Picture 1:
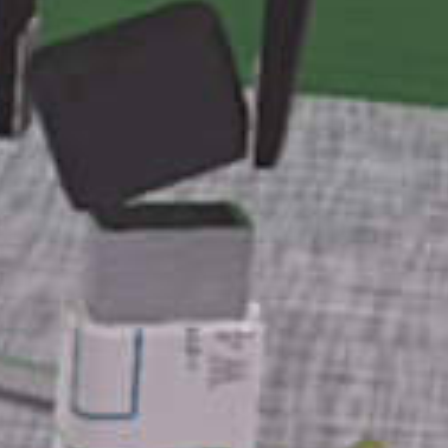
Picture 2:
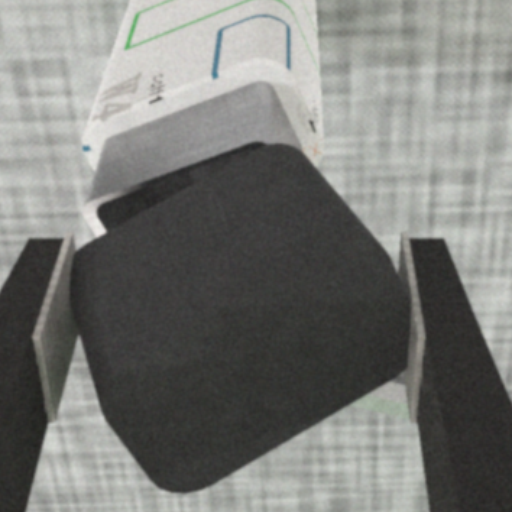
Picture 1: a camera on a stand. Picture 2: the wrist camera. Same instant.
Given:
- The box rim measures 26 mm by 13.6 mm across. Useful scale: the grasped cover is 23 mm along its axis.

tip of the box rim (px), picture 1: (170, 215)
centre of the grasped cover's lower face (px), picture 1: (161, 168)
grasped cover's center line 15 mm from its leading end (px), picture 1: (135, 85)
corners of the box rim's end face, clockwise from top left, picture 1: (84, 203), (237, 199), (257, 228), (101, 232)
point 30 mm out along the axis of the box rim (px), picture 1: (183, 42)
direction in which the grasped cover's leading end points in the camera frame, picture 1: [0.26, 0.91, 0.32]
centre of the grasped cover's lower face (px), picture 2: (207, 255)
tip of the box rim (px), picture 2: (193, 214)
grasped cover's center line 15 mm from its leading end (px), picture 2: (244, 324)
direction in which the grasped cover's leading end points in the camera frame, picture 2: [-0.34, -0.45, 0.83]
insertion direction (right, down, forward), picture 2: [0.00, -0.55, 0.84]
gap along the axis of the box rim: 8 mm
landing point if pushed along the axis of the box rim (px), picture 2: (211, 219)
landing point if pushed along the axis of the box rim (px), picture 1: (158, 212)

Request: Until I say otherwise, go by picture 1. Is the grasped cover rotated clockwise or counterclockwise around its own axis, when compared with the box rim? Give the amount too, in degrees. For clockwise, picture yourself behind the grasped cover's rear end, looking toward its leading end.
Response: 1° clockwise

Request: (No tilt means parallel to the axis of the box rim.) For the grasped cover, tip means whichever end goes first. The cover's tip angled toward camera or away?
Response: away

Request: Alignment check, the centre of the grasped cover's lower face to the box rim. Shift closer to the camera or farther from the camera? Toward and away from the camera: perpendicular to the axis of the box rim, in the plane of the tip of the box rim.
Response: closer

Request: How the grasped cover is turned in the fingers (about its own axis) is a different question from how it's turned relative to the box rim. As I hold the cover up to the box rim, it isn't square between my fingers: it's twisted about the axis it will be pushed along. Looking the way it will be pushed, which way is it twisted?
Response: Counterclockwise

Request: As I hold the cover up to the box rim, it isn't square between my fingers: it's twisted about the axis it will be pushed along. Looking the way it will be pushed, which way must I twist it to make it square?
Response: Clockwise

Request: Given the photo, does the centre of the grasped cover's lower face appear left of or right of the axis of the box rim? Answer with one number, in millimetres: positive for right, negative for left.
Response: -2

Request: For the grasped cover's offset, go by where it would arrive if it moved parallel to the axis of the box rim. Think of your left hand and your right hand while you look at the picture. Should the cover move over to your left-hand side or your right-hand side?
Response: It should move over to the right-hand side.

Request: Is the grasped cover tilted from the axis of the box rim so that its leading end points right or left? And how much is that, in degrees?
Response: 20° right

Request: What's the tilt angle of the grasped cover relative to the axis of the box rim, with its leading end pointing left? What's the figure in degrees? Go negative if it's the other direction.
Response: -20

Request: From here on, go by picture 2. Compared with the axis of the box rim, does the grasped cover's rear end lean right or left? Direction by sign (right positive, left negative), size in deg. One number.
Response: 19

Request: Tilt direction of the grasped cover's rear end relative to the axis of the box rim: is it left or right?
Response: right

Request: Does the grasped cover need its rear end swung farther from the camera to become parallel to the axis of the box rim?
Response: yes

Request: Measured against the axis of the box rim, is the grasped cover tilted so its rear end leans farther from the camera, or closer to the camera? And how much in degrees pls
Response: 8° closer
